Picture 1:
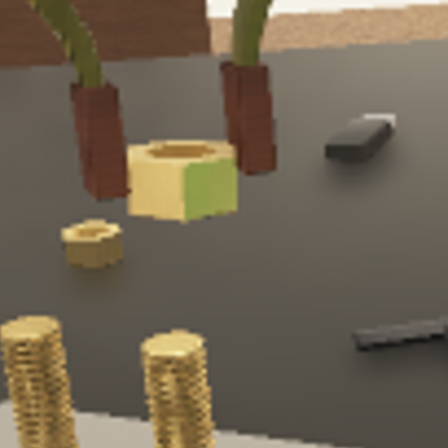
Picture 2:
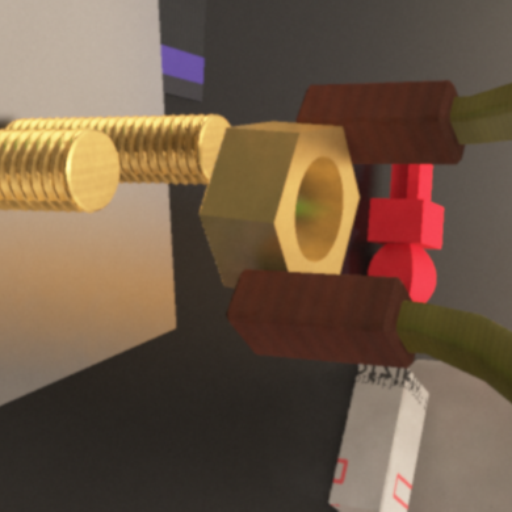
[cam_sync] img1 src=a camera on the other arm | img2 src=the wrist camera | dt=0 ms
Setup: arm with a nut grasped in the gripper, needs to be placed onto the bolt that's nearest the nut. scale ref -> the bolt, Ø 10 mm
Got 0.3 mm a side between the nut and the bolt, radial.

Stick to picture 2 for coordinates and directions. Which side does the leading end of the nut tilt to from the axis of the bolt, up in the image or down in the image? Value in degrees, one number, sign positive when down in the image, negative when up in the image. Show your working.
Leading end at (247, 201)
10 mm back along its center line: (333, 210)
If it were straight, that would be at (334, 203)
The difference has a component of 7.6 px down in the image
At about 10.09 px/mm, that's 7.6 / 10.09 = 0.8 mm
Its tail end leans asin(0.8 / 10) = 5° that way, so its leading end points up in the image
Answer: -5
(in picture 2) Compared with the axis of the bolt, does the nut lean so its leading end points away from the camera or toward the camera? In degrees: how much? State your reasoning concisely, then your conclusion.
If it were straight, the nut would be seen about 60° from end-on
It's seen about 59° from end-on
Its tail end leans 60 - 59 = 1° toward the camera, so its leading end points away from the camera
Answer: away, 1°
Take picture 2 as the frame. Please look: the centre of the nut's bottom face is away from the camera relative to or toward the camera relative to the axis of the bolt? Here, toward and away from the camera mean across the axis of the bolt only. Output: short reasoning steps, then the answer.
Picture 2: leading end at (247, 201), bolt at (95, 170)
Picture 1: leading end at (184, 206), bolt at (171, 343)
Let g be the gap along the axis, d the offset away from picture 2's camera, and s the offset downward in picture 2
s ≈ 3.1 mm
In picture 2 it looks 15.3 mm out along the axis: 0.79 g + 0.62 d - 0.01 s = 15.3
In picture 1 it looks 4.4 mm across the axis (right is positive): -0.77 d + 0.64 s = 4.4
Solving: g = 21.9 mm, d = -3.1 mm
Answer: toward
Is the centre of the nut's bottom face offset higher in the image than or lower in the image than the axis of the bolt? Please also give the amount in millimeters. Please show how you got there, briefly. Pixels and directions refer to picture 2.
Leading end at (247, 201), bolt at (95, 170)
Gap along the axis ≈ 22.0 mm
Pushed straight on, it lands at (77, 197)
Its miss has a component of 27.6 px down in the image
Scale that way ≈ 8.76 px/mm
Offset = 27.6 / 8.76 = 3.2 mm
Answer: lower, 3.2 mm
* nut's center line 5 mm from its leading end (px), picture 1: (182, 174)
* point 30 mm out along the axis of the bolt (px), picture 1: (149, 159)
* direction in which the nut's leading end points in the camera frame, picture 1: [-0.01, 0.93, 0.36]
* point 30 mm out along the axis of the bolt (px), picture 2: (330, 171)
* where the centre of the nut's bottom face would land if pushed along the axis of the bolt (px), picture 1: (199, 339)
